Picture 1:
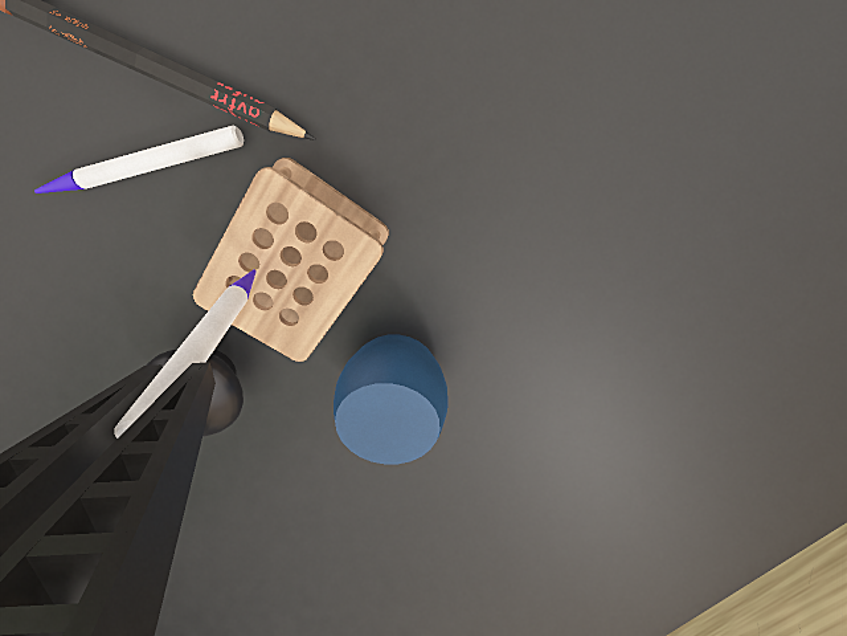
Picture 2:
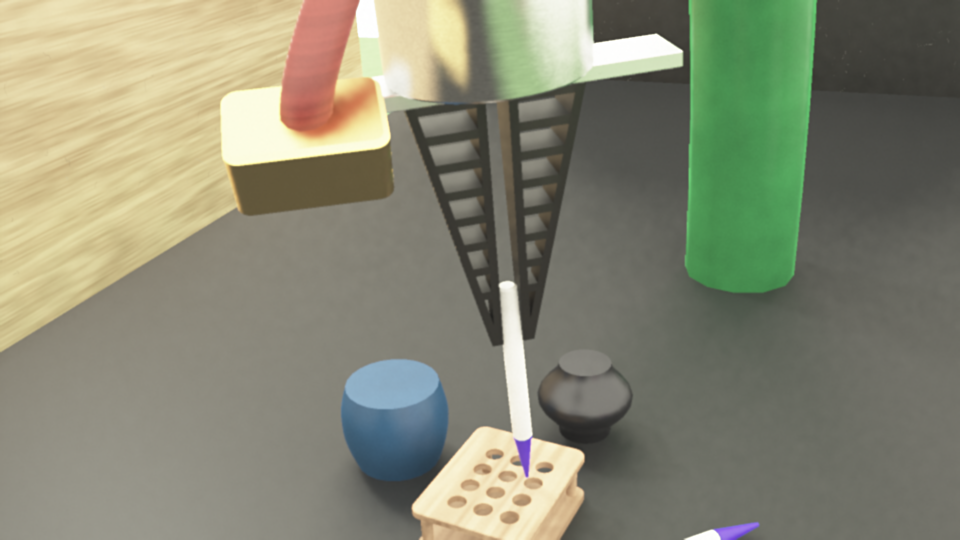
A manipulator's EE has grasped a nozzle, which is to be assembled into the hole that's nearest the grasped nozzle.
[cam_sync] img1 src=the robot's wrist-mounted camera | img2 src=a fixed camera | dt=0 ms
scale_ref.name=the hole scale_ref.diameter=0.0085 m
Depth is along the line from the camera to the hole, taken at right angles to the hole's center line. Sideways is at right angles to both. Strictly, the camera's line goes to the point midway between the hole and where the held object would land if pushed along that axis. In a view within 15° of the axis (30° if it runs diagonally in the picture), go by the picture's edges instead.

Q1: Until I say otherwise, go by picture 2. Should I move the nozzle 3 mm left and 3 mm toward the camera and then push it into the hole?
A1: Not yet. That move goes the wrong way. Tilt the nozzle's tail end 4° right, pivoting on its tip. Move the nozzle 3 mm right and 3 mm toward the camera. Then push it straight in.
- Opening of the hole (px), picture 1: x=249, y=262
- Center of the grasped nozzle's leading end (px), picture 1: x=254, y=271
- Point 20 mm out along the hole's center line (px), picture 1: x=228, y=283
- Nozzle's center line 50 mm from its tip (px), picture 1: x=206, y=336
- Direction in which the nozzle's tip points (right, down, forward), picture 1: [-0.03, -0.48, 0.88]
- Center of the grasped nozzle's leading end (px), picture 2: x=527, y=476
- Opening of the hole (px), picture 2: x=533, y=483
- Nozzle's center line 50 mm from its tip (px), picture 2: x=516, y=378
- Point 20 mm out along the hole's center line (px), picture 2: x=532, y=445
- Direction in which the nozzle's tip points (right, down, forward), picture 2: [0.11, 0.90, 0.43]
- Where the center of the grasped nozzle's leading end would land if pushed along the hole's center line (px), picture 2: x=527, y=479
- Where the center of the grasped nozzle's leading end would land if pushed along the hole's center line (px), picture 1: x=255, y=269
